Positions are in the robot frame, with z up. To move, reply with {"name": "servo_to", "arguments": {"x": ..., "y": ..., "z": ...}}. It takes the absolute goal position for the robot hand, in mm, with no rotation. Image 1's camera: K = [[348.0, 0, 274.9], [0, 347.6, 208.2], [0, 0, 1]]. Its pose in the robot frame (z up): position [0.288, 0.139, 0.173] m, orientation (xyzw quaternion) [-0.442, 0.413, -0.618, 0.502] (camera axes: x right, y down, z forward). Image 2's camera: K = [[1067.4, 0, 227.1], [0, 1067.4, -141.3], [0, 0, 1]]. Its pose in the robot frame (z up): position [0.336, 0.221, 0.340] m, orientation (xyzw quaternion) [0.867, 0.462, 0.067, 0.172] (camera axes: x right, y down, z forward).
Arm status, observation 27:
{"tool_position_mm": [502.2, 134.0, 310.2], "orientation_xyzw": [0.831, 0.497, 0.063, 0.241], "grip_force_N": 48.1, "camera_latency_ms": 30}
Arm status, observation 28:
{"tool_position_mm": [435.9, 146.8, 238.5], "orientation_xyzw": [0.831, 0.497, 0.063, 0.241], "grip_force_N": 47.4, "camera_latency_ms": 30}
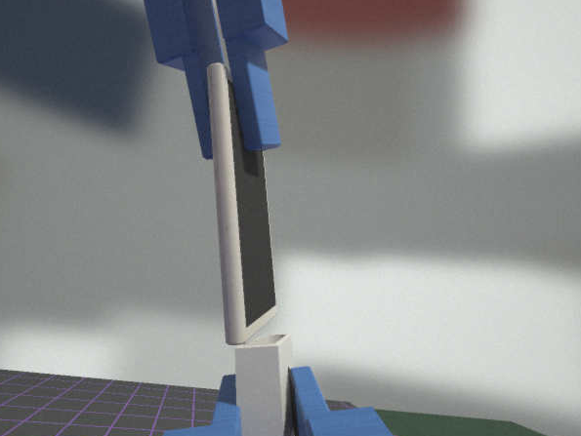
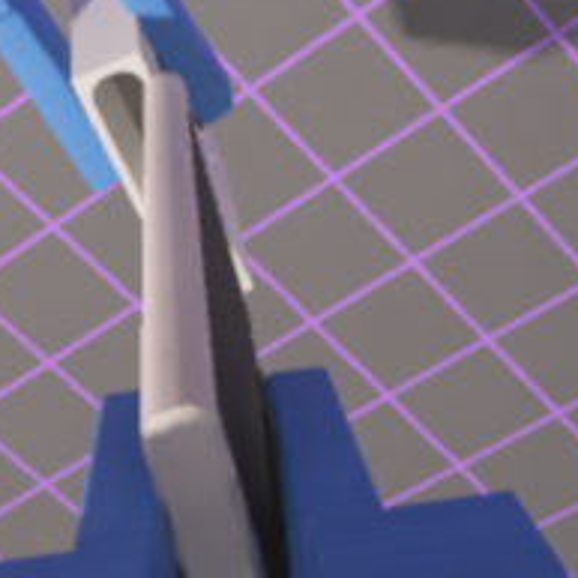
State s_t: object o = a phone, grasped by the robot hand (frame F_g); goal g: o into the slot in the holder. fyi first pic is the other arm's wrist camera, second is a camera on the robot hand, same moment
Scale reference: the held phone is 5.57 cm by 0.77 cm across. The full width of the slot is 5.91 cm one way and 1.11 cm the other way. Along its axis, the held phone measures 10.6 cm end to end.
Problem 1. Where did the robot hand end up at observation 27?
[502.2, 134.0, 310.2]
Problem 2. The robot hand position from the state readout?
[435.9, 146.8, 238.5]
